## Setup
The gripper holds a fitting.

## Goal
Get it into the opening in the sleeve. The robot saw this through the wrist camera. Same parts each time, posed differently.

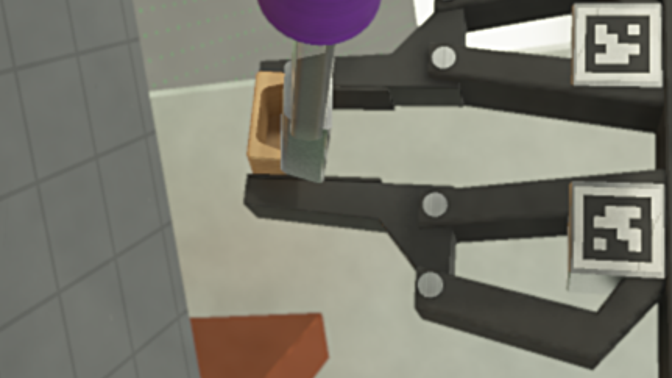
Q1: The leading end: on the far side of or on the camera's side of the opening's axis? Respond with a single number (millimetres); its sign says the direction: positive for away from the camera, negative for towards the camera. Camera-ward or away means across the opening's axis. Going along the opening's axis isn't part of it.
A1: -11
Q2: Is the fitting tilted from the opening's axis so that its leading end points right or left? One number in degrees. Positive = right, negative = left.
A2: -7.2
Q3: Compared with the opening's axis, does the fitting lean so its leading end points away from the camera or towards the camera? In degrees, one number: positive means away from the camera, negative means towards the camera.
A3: -8.3
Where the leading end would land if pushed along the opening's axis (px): (305, 167)
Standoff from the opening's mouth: 12 mm

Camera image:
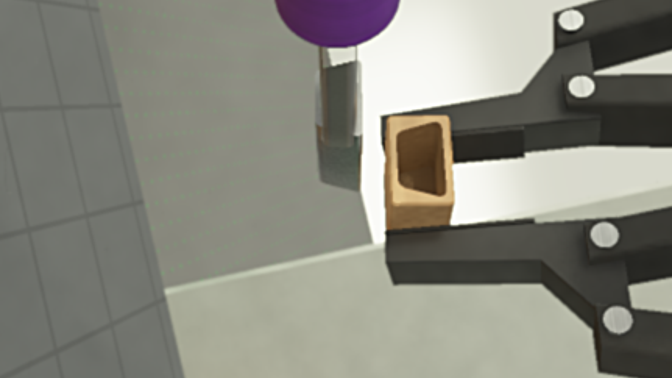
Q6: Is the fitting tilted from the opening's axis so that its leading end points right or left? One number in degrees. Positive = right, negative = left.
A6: 0.2
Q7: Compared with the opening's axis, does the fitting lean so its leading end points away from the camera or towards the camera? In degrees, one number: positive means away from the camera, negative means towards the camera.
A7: 0.0
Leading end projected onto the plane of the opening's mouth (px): (339, 157)
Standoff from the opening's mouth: 0 mm

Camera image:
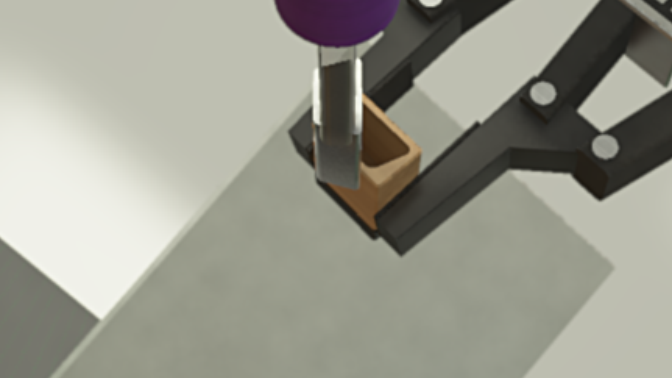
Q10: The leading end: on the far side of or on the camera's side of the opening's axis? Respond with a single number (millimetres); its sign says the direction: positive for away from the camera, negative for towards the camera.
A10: -4
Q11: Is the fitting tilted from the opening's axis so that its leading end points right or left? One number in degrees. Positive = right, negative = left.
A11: 0.1
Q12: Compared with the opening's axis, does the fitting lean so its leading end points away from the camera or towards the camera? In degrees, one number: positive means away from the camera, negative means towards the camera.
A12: 0.1
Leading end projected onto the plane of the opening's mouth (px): (338, 157)
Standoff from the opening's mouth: 1 mm

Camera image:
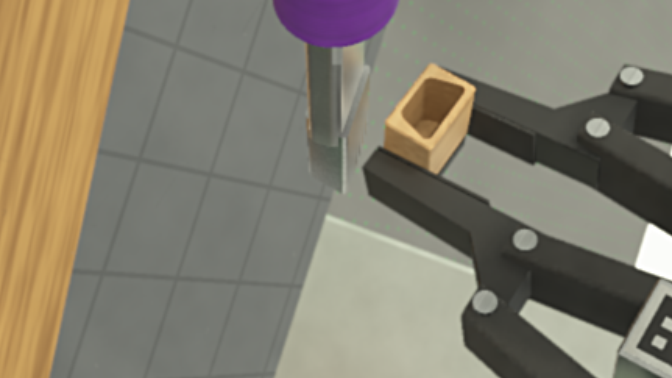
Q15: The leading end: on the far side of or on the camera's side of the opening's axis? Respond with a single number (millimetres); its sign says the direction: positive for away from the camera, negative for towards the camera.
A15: -24
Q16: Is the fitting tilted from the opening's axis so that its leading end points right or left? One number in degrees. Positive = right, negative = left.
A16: -0.4
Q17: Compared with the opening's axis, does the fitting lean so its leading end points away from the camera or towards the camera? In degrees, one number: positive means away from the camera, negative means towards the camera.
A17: 0.2
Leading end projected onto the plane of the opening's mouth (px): (337, 204)
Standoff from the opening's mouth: 20 mm

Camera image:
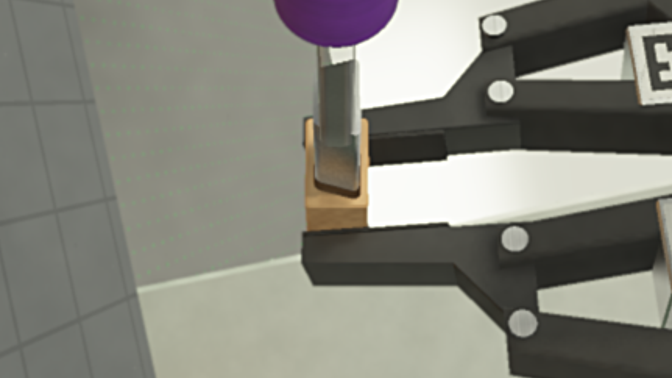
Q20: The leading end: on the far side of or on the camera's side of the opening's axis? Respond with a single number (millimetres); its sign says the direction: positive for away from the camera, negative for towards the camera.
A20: 0
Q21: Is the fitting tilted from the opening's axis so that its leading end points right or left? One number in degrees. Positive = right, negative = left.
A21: 0.0
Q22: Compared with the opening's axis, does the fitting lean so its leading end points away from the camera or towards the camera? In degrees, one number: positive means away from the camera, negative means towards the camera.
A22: 0.0
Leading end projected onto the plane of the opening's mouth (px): (336, 161)
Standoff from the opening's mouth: 2 mm

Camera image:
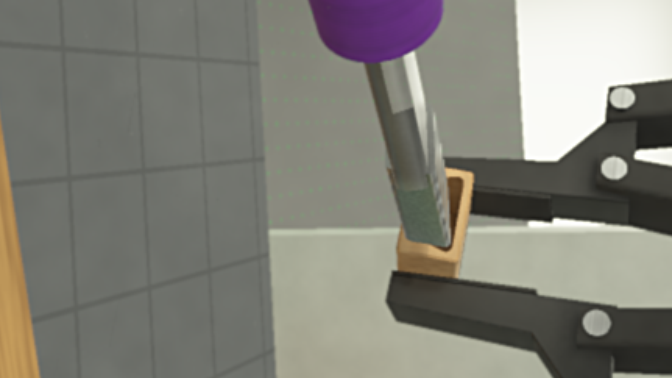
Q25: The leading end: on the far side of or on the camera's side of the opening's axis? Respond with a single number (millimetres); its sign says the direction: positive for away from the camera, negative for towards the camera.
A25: -6
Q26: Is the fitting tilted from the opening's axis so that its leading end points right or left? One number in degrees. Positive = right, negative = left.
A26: 8.3
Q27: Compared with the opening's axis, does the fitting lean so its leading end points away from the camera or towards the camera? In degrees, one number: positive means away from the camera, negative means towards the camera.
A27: -11.4
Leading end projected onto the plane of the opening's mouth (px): (426, 240)
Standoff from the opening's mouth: 12 mm

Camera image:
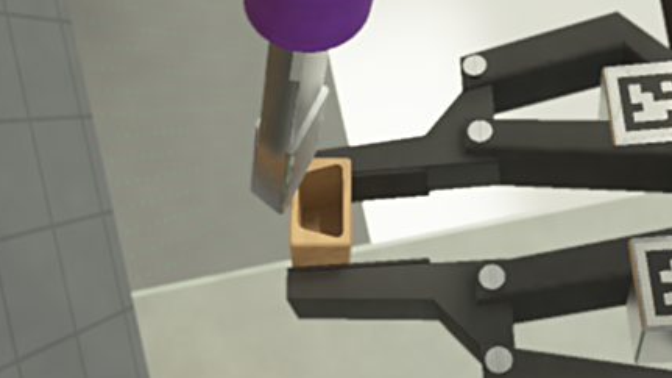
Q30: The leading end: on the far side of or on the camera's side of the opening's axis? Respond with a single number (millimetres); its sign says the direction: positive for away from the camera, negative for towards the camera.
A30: 0
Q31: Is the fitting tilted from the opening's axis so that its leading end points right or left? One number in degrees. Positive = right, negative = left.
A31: -7.5
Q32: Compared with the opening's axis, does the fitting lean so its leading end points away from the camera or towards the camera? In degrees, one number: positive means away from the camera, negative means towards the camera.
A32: -2.9
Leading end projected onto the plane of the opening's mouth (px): (283, 205)
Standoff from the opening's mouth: 12 mm

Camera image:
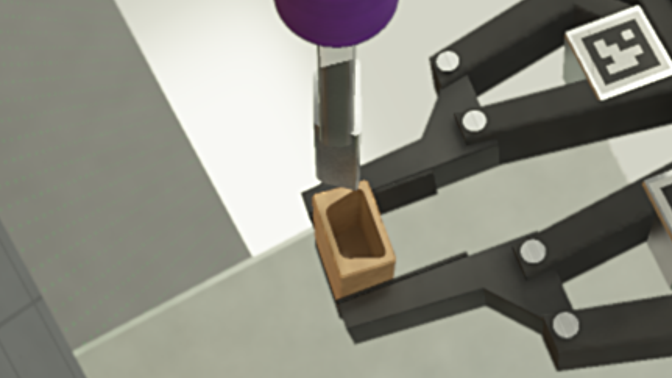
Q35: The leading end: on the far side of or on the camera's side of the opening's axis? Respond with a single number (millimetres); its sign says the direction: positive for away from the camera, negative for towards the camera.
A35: 5
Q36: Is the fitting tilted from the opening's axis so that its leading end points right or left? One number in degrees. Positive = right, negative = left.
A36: 0.0
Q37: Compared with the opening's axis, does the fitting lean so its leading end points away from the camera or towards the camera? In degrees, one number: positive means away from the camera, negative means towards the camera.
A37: 0.0
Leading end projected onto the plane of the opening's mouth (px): (337, 201)
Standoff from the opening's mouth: 19 mm
